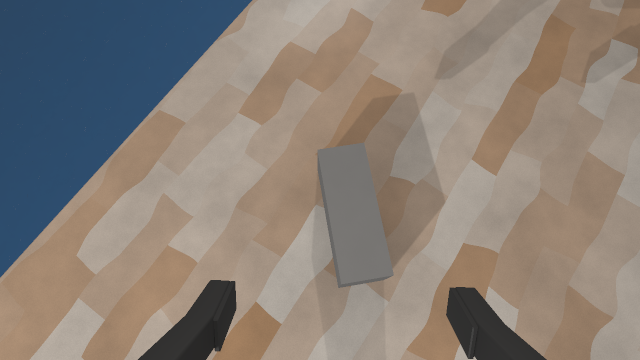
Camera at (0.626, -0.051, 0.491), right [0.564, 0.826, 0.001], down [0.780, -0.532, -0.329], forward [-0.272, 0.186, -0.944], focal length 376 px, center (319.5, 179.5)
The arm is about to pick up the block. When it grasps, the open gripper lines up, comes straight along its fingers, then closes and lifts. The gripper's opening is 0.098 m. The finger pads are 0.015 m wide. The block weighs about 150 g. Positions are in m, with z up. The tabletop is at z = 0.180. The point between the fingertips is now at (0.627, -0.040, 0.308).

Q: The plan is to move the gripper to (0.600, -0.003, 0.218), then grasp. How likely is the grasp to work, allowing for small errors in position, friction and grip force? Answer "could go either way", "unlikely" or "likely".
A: likely

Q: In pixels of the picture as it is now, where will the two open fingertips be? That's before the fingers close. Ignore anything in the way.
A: (287, 237) and (421, 241)

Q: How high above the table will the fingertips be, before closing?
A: 0.038 m
